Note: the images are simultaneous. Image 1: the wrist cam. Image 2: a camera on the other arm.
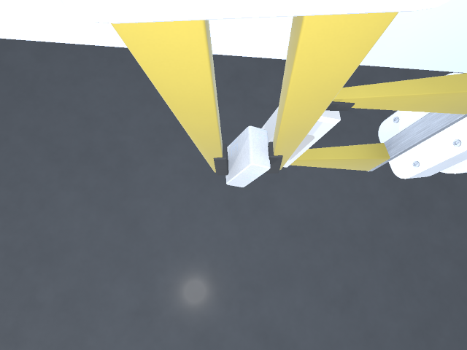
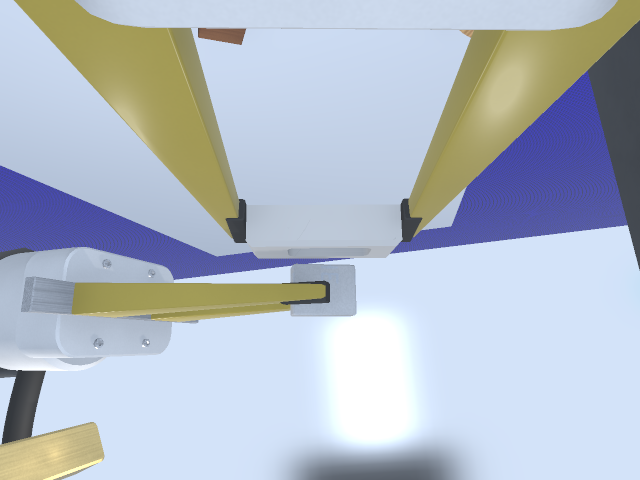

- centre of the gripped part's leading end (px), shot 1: (245, 140)
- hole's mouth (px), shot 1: (290, 147)
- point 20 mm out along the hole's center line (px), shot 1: (293, 178)
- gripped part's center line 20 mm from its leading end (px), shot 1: (246, 171)
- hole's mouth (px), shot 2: (328, 252)
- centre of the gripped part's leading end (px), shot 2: (322, 266)
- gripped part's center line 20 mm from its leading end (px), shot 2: (323, 309)
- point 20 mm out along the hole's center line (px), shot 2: (329, 301)
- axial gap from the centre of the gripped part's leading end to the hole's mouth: 0.05 cm
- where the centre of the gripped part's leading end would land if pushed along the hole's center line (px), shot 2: (322, 265)
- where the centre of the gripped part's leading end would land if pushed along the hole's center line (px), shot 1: (245, 139)

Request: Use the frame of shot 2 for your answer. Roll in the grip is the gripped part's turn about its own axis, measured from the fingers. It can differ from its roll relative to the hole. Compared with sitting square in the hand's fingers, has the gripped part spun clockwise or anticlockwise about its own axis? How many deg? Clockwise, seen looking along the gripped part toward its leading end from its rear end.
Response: clockwise, 29°

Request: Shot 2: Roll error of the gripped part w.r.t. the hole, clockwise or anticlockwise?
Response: clockwise

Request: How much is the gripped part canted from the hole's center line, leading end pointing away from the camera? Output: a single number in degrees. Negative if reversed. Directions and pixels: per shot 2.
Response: 0

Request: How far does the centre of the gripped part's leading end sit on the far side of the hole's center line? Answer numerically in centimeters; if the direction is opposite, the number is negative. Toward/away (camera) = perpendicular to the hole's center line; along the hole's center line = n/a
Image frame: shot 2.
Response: 2.96

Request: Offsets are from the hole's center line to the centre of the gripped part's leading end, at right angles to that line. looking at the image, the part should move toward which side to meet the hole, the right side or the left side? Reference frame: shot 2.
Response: the right side

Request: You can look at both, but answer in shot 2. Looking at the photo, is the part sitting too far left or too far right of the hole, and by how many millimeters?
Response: Too far left, 2.9 mm

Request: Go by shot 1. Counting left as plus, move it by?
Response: -25.6 mm

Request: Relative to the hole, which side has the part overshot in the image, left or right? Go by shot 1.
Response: Left
